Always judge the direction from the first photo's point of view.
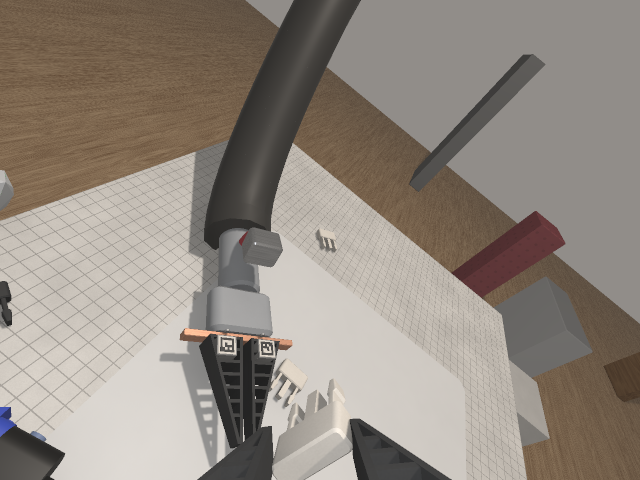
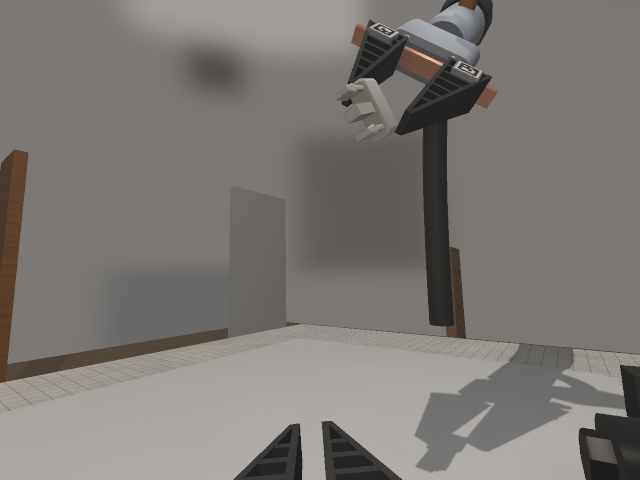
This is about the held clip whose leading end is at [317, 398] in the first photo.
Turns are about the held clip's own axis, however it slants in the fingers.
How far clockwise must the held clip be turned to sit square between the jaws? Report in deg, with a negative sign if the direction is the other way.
+32.1
